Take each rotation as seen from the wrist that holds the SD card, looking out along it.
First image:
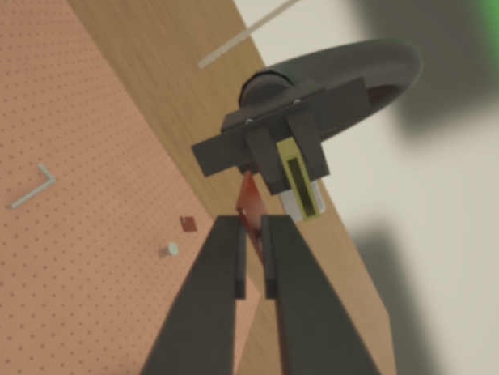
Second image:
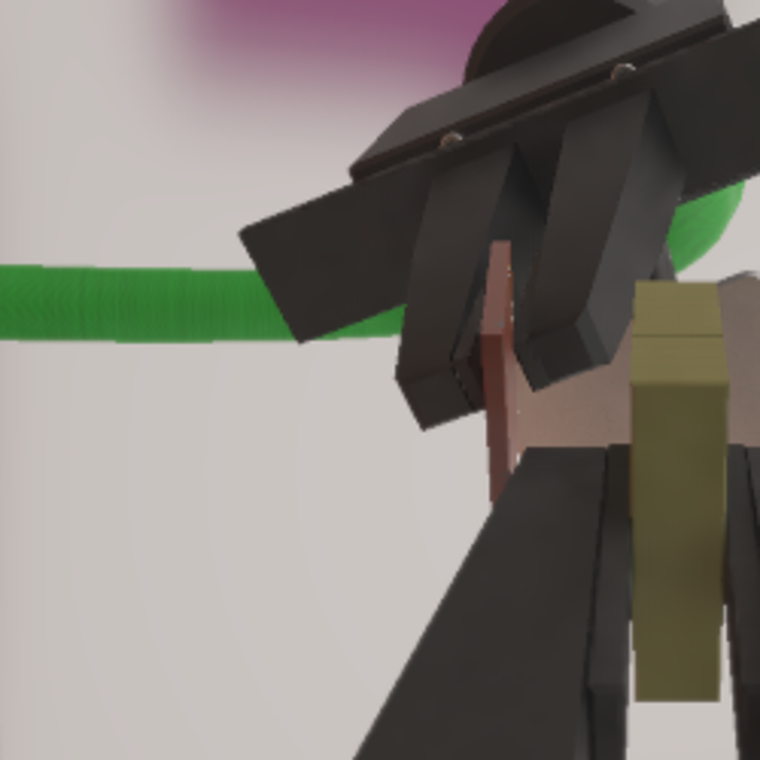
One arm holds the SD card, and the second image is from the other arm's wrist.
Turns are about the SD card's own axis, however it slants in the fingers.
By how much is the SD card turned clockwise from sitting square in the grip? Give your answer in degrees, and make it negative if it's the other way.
-22
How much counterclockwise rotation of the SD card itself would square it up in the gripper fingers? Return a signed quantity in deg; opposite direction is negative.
-22
